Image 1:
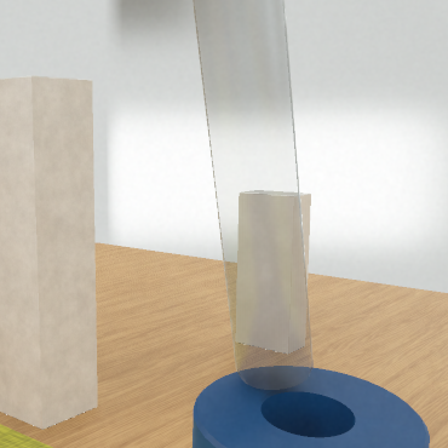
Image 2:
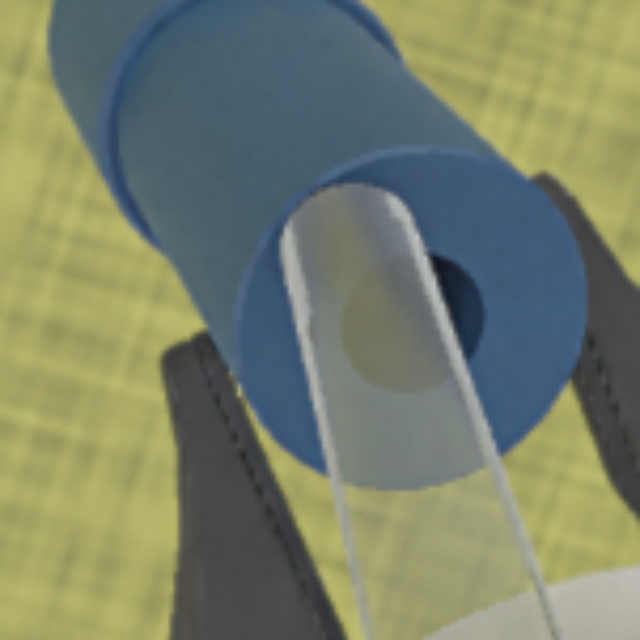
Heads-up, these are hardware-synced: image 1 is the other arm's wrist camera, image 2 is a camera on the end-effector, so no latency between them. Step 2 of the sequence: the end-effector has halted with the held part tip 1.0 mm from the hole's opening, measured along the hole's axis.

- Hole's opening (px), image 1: (307, 413)
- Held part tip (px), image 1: (274, 372)
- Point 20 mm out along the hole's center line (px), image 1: (323, 220)
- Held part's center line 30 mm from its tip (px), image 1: (247, 99)
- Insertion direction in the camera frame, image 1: [0.00, 0.96, 0.29]
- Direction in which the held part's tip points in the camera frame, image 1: [0.15, 0.94, 0.31]
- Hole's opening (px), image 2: (413, 323)
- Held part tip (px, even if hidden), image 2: (348, 241)
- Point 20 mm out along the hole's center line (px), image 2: (512, 448)
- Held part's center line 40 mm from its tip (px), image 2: (446, 583)
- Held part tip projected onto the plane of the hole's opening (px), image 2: (344, 236)
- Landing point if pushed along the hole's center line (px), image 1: (274, 380)

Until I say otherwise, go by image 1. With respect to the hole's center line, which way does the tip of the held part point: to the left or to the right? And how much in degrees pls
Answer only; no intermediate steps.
Right, 8 deg

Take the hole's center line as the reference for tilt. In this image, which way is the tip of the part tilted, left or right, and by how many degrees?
Right, 8 degrees

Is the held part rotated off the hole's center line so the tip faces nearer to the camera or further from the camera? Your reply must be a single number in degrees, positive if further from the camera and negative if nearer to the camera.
4

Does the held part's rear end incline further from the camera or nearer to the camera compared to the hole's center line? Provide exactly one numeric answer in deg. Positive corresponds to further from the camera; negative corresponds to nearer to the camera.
-4

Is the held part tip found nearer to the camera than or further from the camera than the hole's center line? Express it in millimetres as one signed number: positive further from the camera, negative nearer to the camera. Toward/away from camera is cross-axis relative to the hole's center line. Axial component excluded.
6.5

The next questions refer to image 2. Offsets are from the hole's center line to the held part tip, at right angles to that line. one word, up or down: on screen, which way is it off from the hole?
up
